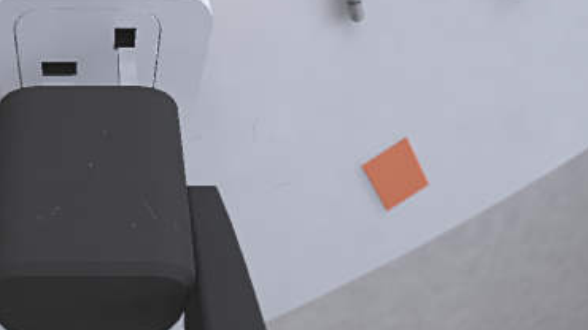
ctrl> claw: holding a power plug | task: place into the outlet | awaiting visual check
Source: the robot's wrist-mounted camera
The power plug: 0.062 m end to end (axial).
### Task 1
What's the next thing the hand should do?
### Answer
It's lined up and straight, so slide it straight in.
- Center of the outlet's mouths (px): [87, 68]
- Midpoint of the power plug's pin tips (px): [87, 85]
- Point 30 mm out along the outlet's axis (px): [87, 159]
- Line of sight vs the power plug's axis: 47°
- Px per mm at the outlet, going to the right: 3.8
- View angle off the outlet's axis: 45°
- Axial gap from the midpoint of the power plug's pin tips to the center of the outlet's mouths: 0.0061 m
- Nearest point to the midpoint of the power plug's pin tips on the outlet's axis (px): [87, 85]
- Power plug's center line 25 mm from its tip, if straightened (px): [87, 163]
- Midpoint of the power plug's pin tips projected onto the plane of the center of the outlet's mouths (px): [87, 68]
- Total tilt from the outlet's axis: 0°
